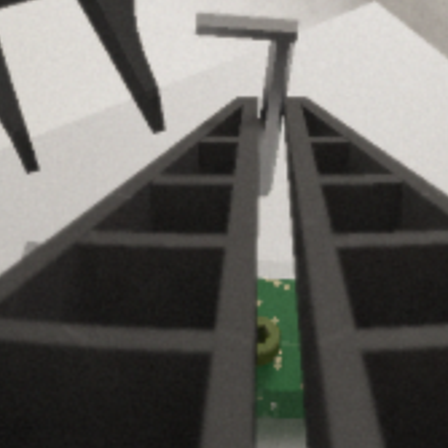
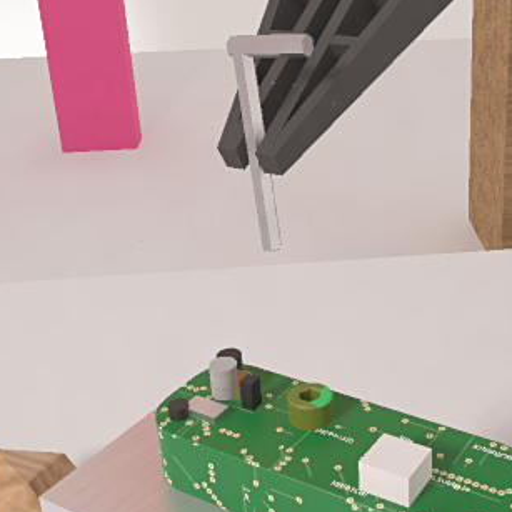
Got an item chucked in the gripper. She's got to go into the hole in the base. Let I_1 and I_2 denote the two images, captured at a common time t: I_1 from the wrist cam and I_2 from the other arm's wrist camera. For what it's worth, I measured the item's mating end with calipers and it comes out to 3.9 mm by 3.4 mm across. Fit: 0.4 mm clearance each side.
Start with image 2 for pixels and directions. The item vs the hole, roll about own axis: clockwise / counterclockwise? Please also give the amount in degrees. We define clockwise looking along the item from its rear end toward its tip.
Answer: Can't tell exactly from this view: probably between 19 deg clockwise and 18 deg counterclockwise. I'd look again from closer, or from another side.
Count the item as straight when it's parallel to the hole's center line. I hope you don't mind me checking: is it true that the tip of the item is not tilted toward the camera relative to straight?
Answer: No
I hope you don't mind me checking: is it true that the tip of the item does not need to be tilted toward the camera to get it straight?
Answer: Yes
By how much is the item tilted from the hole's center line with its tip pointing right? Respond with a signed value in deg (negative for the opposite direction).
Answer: 4
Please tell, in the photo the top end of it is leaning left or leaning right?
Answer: left
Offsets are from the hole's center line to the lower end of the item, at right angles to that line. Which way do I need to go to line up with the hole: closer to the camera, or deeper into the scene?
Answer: Deeper into the scene.
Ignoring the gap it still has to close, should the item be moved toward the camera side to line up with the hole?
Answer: No
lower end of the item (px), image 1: (261, 190)
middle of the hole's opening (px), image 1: (257, 334)
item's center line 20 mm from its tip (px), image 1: (272, 113)
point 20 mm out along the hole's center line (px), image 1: (257, 284)
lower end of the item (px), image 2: (272, 248)
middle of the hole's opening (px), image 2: (310, 394)
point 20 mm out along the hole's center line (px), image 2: (305, 311)
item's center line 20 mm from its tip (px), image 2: (257, 146)
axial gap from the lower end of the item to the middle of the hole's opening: 38 mm
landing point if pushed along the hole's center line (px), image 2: (284, 416)
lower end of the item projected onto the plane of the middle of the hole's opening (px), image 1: (261, 299)
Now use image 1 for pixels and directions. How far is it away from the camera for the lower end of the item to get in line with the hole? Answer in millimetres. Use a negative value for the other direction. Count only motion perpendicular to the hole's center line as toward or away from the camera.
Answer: -9
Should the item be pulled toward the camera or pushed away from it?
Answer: pulled
